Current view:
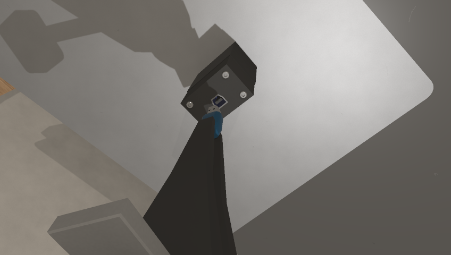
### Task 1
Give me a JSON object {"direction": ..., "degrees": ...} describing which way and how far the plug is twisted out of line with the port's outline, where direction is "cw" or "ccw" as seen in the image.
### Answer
{"direction": "cw", "degrees": 21}

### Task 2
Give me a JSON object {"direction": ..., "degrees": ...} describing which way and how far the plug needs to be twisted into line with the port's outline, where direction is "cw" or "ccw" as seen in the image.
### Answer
{"direction": "ccw", "degrees": 21}
